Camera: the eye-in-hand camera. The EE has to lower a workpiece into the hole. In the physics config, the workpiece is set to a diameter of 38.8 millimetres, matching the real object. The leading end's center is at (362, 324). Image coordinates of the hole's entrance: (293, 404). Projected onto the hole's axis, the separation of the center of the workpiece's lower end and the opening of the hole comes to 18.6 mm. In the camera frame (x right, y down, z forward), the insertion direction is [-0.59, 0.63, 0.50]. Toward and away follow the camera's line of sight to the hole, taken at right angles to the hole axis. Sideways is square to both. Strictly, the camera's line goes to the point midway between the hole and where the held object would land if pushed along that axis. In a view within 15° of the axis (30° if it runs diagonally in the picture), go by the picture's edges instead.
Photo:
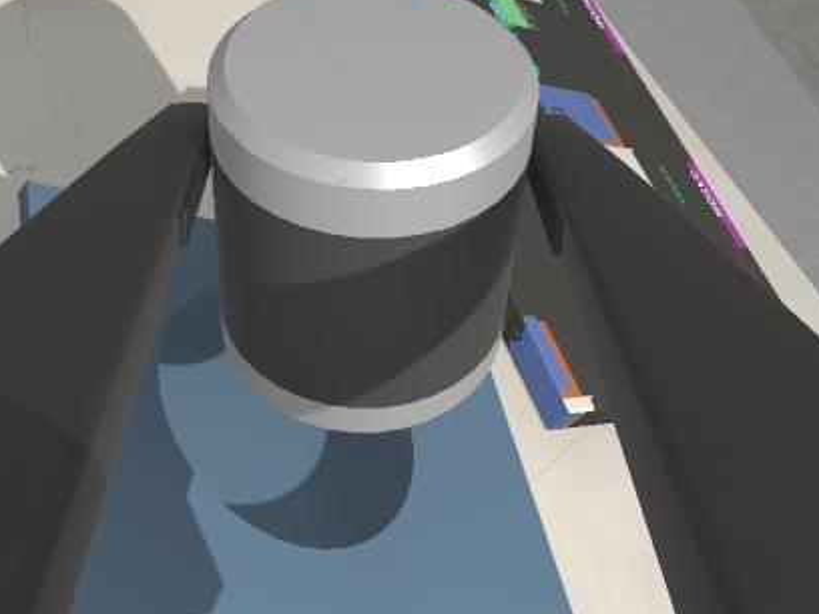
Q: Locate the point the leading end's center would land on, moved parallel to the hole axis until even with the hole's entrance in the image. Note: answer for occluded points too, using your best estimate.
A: (290, 392)

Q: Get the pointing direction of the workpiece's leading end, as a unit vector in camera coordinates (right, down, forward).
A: [-0.06, 0.77, 0.63]

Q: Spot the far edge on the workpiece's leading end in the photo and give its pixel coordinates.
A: (420, 247)

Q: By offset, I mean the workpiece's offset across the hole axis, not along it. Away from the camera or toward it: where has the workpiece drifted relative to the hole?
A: Away from it

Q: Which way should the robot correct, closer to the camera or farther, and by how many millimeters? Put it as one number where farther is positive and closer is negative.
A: -1 mm

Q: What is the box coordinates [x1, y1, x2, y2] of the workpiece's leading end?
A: [237, 235, 485, 427]

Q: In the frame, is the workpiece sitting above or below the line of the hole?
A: Above

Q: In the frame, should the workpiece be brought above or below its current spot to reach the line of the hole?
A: Below

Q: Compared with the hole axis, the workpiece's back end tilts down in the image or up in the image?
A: up

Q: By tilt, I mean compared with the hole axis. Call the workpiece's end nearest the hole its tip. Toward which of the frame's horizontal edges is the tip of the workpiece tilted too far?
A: Toward the bottom edge

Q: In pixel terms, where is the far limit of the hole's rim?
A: (362, 338)

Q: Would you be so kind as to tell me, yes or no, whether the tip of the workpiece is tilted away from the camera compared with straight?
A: Yes
